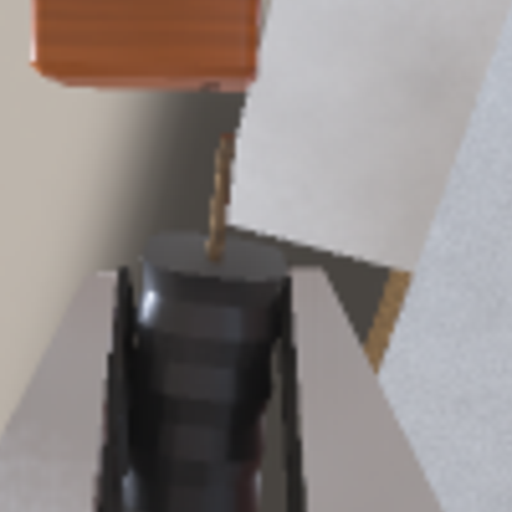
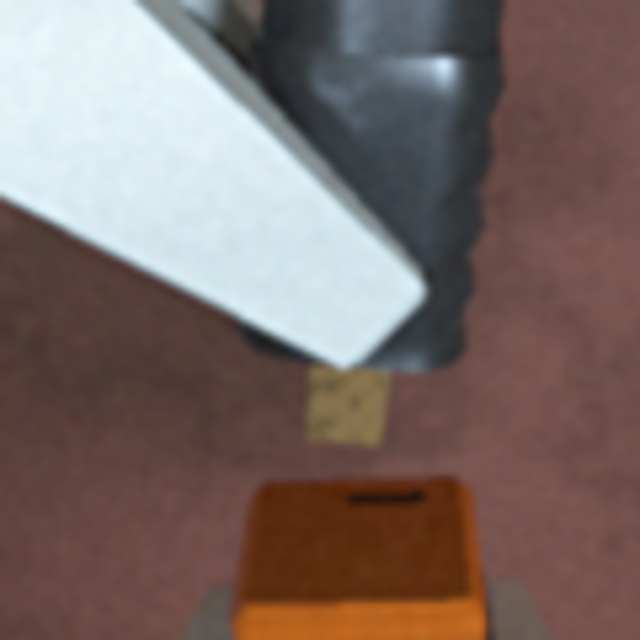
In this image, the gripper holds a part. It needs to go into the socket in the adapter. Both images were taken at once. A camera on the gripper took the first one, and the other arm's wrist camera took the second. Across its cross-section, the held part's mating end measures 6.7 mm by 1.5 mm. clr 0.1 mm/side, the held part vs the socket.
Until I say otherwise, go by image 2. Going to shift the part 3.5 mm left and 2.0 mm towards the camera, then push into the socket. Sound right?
No. That move goes the wrong way. Swing the part's back end 7° left and 6° away from the camera, pivoting on its tip. Move the part 3.5 mm right and 2.0 mm towards the camera. Then slide it straight in.
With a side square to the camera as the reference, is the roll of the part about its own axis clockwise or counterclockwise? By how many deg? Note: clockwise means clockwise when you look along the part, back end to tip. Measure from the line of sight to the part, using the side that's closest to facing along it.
Unclear from this view: somewhere between 10° clockwise and 20° counterclockwise. I'd look again from closer, or from another side.
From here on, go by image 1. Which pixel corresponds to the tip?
(228, 137)
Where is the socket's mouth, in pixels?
(210, 86)
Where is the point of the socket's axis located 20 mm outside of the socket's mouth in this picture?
(205, 300)
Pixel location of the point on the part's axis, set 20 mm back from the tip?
(204, 352)
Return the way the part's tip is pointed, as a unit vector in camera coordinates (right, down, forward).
[0.11, -0.99, -0.04]
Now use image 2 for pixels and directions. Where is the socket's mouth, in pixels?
(386, 497)
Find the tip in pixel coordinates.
(342, 437)
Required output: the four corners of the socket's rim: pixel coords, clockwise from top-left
(346, 493), (426, 491), (427, 502), (345, 504)
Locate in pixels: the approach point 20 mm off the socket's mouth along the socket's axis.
(378, 276)
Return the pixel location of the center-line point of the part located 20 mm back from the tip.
(362, 219)
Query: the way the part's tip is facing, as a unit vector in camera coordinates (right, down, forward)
[-0.09, 0.85, 0.52]
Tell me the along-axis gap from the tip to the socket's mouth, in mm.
4.8
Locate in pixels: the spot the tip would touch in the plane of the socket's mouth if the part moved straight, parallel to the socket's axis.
(344, 487)
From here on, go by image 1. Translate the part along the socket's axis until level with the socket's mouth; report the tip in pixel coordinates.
(230, 84)
